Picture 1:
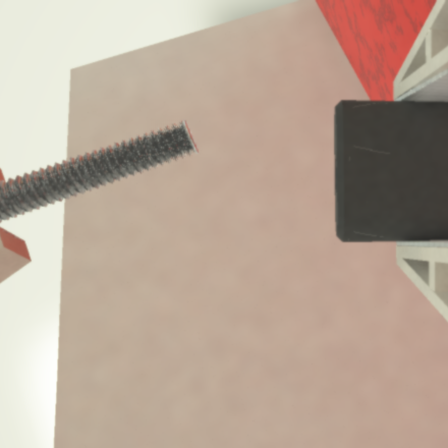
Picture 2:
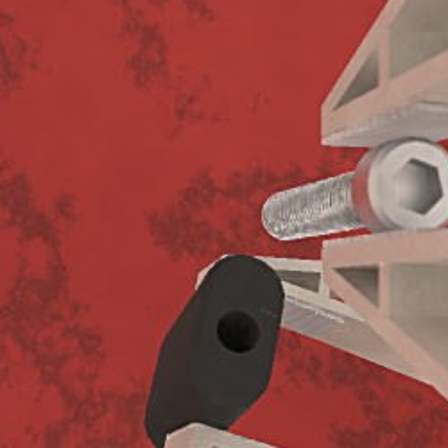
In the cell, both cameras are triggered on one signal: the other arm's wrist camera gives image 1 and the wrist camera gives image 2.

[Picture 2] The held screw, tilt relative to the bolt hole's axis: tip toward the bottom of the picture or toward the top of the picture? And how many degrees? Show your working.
Tip at (283, 216)
50 mm back along its center line: (408, 188)
If it were straight, that would be at (406, 48)
The difference has a component of 124.8 px toward the bottom of the picture
At about 6.94 px/mm, that's 124.8 / 6.94 = 18.0 mm
Its tail end leans asin(18.0 / 50) = 21° that way, so its tip points toward the top of the picture
Answer: 21° up
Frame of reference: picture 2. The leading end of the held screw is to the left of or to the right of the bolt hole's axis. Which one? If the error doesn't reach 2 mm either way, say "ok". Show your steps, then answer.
Tip at (283, 216), bolt hole at (238, 331)
Gap along the axis ≈ 30.6 mm
Pushed straight in, it lands at (232, 285)
Its miss has a component of 6.9 px left
Scale that way ≈ 5.23 px/mm
Offset = 6.9 / 5.23 = 1.3 mm
Answer: ok
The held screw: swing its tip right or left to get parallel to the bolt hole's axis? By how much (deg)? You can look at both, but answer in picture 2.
1° right
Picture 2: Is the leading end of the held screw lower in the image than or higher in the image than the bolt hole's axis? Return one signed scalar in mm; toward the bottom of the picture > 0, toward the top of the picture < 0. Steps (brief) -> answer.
Tip at (283, 216), bolt hole at (238, 331)
Gap along the axis ≈ 30.6 mm
Pushed straight in, it lands at (232, 285)
Its miss has a component of 45.8 px toward the top of the picture
Scale that way ≈ 4.98 px/mm
Offset = 45.8 / 4.98 = 9.2 mm
Answer: -9.2
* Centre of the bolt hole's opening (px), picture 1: (335, 176)
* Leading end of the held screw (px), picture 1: (192, 136)
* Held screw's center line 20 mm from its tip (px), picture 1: (99, 168)
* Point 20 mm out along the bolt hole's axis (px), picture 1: (242, 176)
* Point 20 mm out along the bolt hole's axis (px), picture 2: (270, 292)
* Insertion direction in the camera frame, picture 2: [-0.35, 0.36, 0.87]
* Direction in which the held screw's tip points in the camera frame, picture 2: [-0.35, -0.01, 0.94]
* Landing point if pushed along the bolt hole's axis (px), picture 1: (334, 137)
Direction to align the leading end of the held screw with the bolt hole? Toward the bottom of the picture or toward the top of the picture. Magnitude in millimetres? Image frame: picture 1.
8.6 mm down
